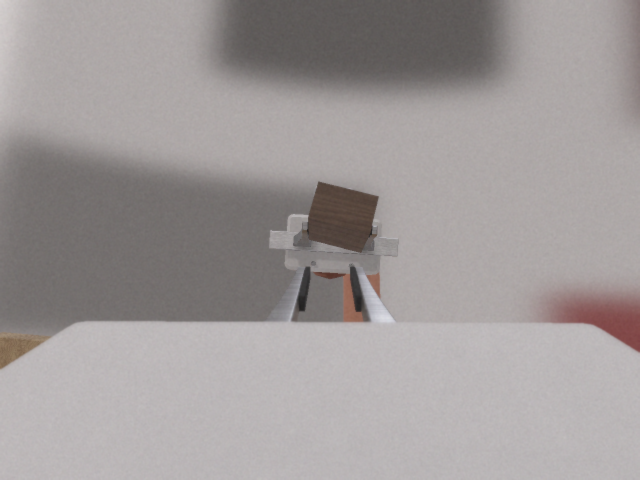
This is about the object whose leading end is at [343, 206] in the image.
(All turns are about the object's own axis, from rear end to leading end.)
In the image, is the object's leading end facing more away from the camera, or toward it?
Toward

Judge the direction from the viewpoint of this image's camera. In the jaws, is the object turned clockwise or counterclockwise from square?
Clockwise

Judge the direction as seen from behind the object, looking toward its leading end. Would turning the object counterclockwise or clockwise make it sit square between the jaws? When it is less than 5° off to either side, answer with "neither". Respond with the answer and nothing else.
Clockwise

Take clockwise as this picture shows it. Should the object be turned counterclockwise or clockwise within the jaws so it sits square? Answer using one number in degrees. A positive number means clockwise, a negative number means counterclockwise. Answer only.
-11
